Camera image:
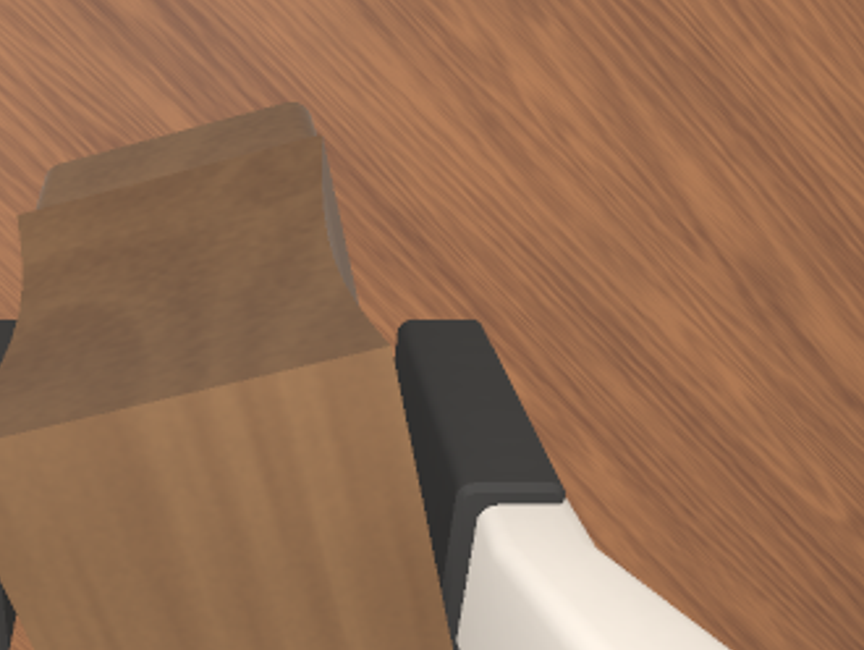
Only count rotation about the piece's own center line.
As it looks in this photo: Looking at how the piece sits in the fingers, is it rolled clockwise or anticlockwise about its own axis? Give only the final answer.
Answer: Anticlockwise

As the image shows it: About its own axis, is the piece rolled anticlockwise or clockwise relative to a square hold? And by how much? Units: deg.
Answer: 15° anticlockwise

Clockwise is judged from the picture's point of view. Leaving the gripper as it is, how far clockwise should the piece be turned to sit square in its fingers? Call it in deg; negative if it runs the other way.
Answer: 15

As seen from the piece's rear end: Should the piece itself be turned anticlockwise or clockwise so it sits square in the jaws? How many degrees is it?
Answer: 15° clockwise
